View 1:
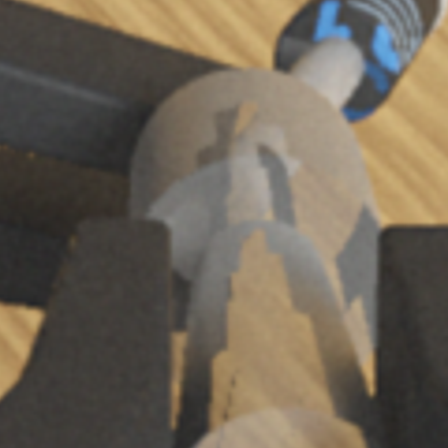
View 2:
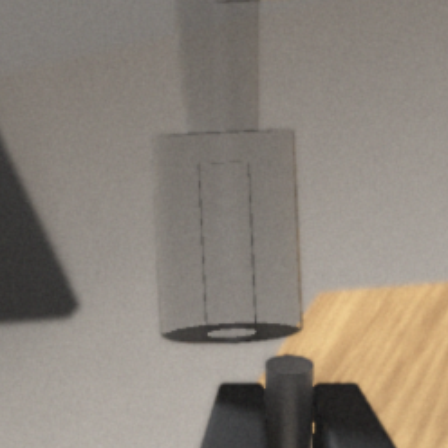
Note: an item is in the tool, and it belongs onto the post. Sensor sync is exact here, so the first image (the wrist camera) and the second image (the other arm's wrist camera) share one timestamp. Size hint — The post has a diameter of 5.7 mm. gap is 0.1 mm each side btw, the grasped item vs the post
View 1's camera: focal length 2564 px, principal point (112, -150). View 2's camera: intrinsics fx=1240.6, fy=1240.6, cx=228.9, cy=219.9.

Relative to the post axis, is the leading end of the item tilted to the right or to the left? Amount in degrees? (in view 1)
Left, 13.7 degrees

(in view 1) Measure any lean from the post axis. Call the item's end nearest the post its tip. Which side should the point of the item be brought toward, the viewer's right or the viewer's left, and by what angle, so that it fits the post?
The viewer's right, 13.7°

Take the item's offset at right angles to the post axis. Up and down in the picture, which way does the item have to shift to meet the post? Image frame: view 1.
Down

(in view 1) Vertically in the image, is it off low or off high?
High
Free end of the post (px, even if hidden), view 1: (196, 244)
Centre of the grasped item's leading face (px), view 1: (247, 180)
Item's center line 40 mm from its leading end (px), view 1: (270, 380)
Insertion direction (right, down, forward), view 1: [0.26, -0.15, 0.96]
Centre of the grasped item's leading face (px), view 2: (231, 332)
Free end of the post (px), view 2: (289, 364)
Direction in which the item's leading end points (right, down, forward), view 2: [0.05, 1.00, 0.06]
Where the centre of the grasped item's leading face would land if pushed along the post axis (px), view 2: (231, 353)
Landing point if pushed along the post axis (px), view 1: (254, 171)

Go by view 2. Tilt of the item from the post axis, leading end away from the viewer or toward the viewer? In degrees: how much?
Toward, 13.4 degrees

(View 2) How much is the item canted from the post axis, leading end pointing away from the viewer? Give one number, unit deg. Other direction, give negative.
-13.4
